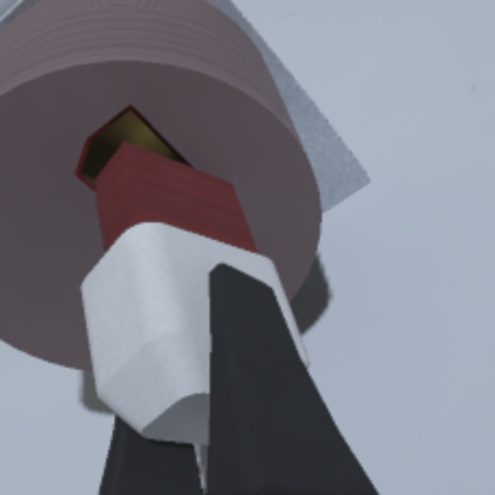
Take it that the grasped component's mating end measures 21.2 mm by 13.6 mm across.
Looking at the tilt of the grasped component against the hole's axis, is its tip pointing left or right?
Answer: Left

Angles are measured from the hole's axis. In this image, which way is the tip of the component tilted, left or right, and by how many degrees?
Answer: Left, 8 degrees

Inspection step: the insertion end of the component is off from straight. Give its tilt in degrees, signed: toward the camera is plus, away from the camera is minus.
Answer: 10°

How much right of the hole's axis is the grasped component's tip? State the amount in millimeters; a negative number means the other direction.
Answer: 2.3

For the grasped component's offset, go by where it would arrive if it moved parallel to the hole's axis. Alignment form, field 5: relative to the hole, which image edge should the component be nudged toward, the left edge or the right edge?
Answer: Left edge

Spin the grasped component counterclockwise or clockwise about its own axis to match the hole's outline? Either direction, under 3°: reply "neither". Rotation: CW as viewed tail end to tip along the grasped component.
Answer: Clockwise

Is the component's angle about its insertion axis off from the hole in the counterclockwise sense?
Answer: Yes.

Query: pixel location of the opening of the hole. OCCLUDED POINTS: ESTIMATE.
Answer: (141, 177)

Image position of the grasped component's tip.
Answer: (156, 191)

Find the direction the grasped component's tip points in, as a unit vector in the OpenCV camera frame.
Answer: [-0.15, -0.72, 0.68]

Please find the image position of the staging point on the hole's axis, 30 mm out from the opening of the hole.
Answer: (147, 306)

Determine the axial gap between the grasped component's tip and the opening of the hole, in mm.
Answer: 3.7 mm

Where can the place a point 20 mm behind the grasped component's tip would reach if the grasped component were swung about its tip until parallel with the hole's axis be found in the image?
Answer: (163, 274)

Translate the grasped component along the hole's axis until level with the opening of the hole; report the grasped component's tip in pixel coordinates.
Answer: (155, 178)
